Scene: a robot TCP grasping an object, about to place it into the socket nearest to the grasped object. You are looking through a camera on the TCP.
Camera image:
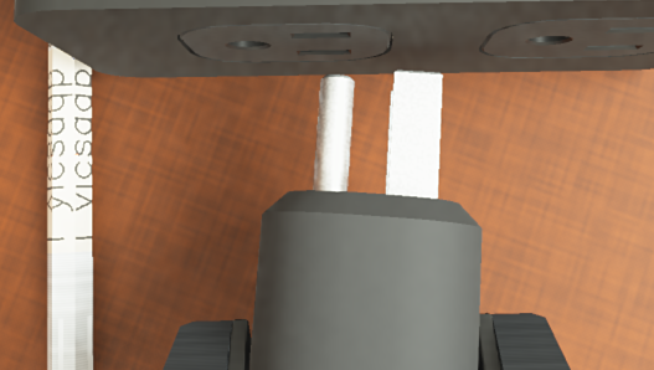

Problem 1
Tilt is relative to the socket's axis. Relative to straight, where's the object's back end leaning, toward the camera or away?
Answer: It's leaning toward the camera.

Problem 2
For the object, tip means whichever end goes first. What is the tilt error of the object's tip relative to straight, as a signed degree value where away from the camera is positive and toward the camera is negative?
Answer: +3°

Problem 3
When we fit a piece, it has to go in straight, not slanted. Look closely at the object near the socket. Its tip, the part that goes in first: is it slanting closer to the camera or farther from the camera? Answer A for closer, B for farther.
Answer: B

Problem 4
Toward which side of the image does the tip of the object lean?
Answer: Right

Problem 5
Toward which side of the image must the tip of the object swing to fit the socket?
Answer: Left

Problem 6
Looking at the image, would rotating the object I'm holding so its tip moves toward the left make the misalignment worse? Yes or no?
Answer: No

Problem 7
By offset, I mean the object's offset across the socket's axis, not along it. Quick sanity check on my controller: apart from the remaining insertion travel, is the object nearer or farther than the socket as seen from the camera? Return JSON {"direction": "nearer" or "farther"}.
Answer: {"direction": "nearer"}

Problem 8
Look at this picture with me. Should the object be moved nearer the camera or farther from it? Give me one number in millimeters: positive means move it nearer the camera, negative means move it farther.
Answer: -4 mm

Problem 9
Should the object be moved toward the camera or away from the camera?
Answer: away from the camera

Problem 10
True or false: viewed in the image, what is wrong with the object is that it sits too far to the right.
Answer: True

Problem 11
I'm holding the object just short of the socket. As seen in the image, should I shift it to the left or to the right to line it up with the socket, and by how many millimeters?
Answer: To the left, 13 mm
